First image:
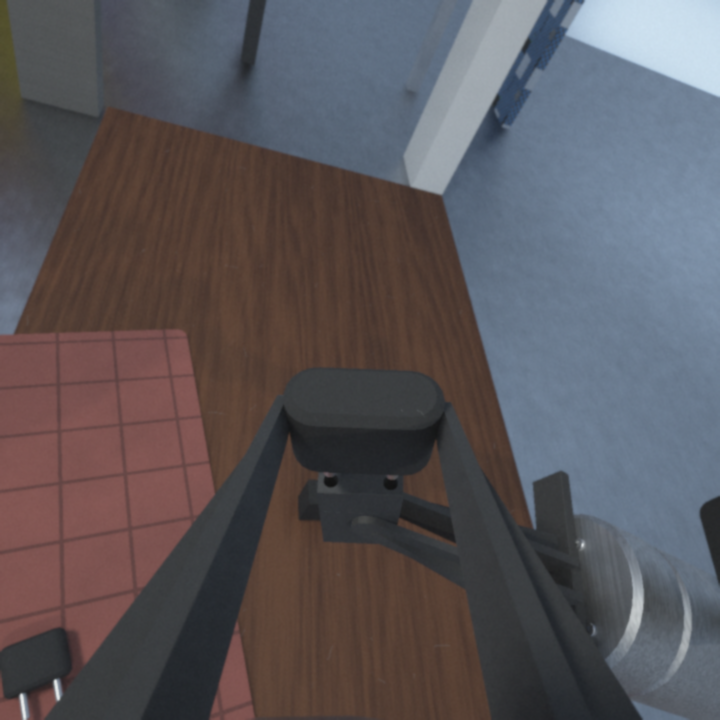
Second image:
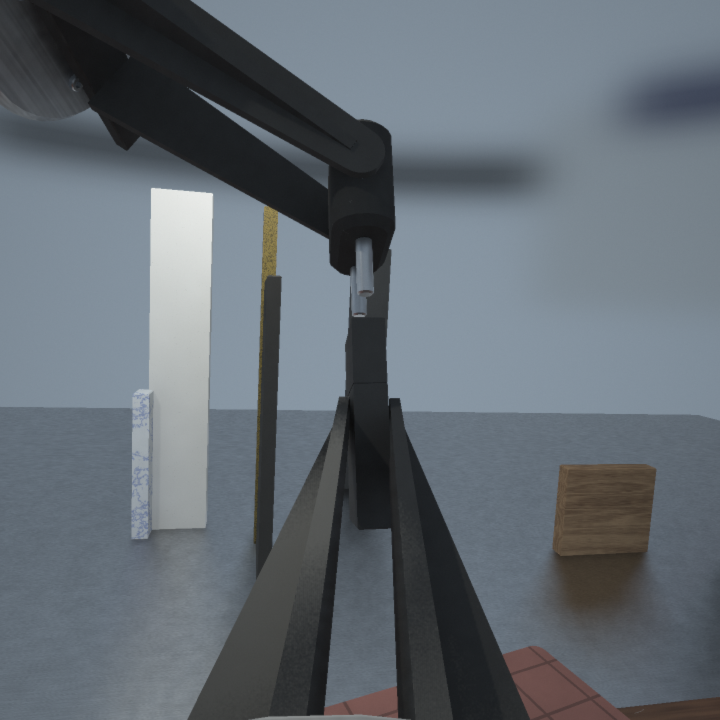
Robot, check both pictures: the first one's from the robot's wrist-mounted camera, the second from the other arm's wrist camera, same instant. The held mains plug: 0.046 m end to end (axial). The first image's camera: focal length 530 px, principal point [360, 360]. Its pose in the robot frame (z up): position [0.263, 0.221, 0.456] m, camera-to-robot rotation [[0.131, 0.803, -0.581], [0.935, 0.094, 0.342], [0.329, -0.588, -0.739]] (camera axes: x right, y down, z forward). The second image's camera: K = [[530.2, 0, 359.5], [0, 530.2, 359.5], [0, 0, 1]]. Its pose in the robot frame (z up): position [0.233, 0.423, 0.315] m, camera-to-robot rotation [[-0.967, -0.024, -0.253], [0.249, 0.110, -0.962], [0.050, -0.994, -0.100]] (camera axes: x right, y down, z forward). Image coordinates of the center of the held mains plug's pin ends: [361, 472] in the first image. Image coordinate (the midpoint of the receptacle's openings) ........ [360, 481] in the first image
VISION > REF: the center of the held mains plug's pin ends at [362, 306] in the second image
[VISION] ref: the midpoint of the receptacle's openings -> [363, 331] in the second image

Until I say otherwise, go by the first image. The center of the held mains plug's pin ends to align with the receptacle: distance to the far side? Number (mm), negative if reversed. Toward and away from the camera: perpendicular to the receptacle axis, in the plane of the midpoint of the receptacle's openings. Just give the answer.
0.0
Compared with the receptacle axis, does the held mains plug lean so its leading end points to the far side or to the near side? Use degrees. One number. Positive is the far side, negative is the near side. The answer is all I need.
0
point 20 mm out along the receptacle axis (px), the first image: [361, 453]
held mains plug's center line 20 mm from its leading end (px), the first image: [362, 442]
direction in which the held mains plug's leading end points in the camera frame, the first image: [-0.01, 0.59, 0.81]
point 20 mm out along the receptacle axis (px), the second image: [360, 262]
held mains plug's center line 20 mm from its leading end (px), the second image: [360, 238]
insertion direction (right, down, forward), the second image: [0.03, 0.98, -0.21]
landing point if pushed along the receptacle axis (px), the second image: [363, 331]
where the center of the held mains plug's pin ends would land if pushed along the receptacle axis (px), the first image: [360, 481]
